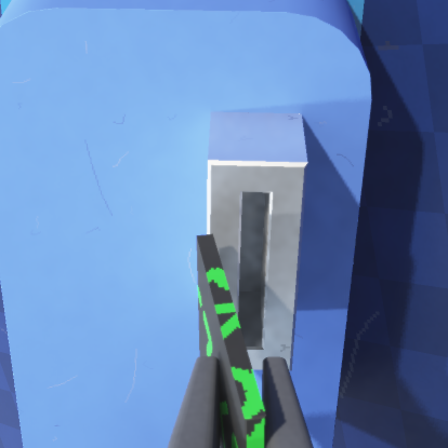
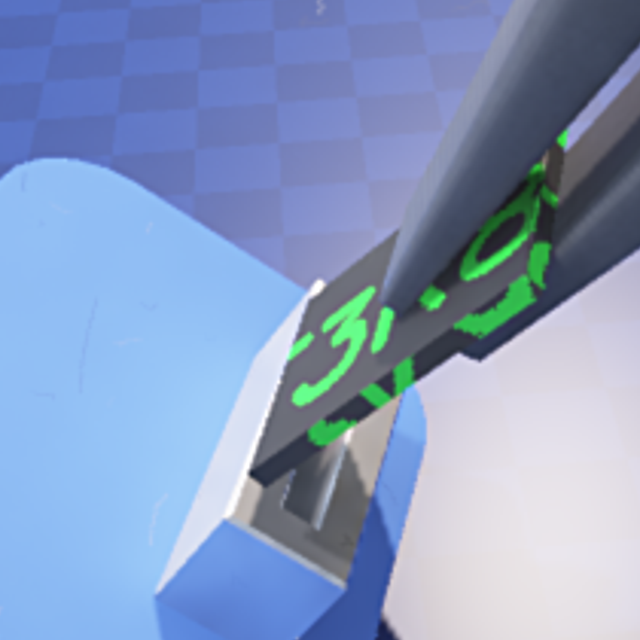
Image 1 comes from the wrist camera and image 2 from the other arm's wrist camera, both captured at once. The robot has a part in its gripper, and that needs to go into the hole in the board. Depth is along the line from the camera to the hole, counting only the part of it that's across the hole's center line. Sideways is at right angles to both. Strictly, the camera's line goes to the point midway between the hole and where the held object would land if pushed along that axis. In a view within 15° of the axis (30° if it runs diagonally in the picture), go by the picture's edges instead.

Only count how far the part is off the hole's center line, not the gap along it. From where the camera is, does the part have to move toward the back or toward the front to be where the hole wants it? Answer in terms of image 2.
back

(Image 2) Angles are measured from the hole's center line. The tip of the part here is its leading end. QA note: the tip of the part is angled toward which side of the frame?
Left

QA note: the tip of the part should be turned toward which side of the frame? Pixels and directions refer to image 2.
Right

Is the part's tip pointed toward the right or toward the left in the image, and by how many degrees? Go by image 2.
Toward the left, 10°

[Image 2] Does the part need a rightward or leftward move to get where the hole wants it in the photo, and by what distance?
Rightward, 5.0 mm

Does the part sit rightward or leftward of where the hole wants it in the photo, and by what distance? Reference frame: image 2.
Leftward, 5.0 mm

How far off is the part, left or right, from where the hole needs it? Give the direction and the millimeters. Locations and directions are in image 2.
5.0 mm left
